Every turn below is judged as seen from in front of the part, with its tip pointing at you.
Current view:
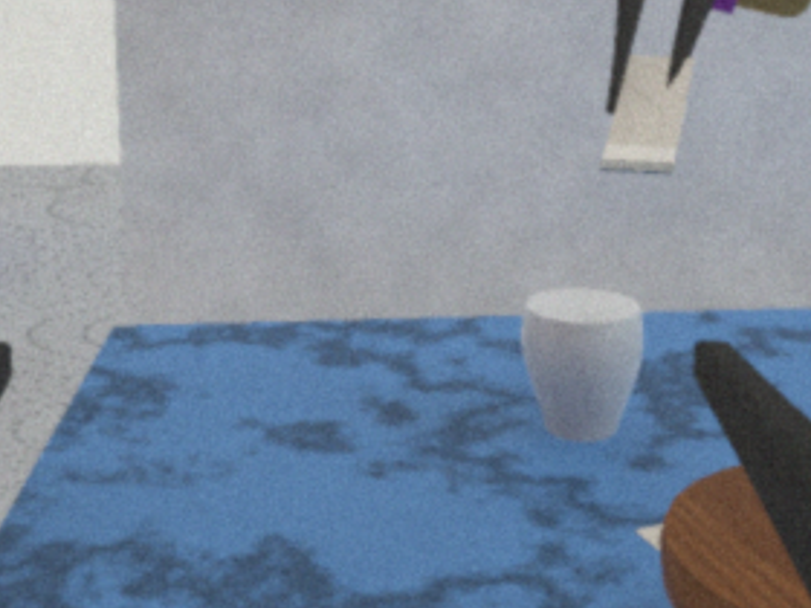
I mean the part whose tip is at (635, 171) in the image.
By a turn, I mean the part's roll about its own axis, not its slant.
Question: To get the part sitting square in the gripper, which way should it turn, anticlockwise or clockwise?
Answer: Clockwise
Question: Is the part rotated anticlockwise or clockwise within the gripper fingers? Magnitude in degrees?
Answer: 14.9° anticlockwise
